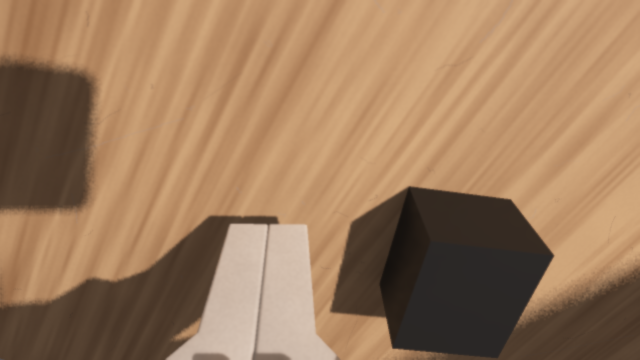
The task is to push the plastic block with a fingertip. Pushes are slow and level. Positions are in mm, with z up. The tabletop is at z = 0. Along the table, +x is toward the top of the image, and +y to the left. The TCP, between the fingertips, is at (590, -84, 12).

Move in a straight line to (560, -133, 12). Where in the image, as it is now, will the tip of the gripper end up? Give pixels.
(444, 321)

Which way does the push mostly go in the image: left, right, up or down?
right

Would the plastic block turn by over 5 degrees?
Yes.

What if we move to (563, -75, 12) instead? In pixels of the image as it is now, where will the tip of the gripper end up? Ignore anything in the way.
(244, 316)
